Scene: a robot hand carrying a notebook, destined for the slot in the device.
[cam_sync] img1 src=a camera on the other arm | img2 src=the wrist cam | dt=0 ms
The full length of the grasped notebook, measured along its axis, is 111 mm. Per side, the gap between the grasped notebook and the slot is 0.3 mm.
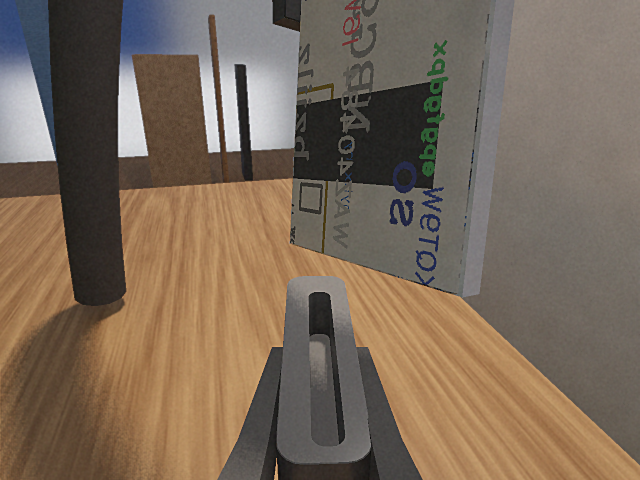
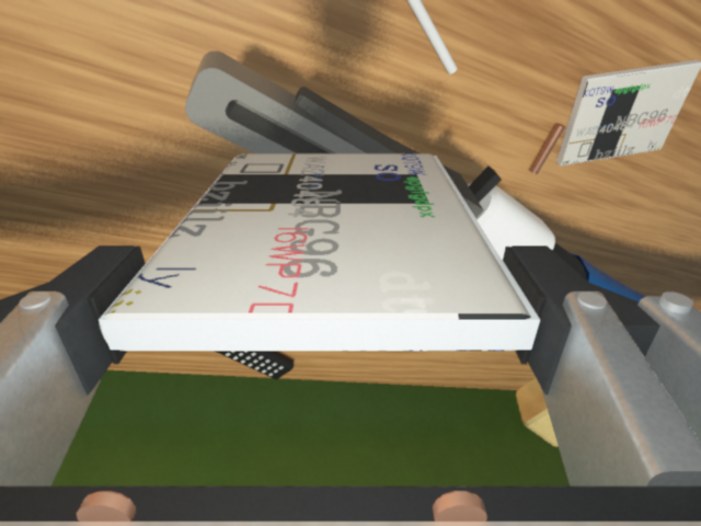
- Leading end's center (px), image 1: [362, 263]
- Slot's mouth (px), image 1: [322, 350]
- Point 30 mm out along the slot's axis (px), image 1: [323, 281]
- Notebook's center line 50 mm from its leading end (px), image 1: [374, 113]
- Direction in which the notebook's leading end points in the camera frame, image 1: [-0.06, 0.99, 0.15]
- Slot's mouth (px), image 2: [307, 148]
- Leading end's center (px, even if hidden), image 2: [335, 164]
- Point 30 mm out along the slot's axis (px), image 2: [314, 178]
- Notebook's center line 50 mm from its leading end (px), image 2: [330, 211]
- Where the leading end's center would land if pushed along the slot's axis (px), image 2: [323, 127]
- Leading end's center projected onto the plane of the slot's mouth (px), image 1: [358, 351]

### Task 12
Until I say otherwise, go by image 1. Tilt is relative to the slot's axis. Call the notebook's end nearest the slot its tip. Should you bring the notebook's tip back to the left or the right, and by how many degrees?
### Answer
The right, 2°

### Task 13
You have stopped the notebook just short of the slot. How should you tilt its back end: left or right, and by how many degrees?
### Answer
Left, 2°

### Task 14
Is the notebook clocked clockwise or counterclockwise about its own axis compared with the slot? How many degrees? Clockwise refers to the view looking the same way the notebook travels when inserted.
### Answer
Counterclockwise, 33°

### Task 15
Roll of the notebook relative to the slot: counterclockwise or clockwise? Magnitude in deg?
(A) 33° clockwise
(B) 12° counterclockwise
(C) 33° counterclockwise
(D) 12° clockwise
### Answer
C

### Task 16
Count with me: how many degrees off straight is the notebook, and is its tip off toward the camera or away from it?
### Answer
15 degrees, toward the camera.

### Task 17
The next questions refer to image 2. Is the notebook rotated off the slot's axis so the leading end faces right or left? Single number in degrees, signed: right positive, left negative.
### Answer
8
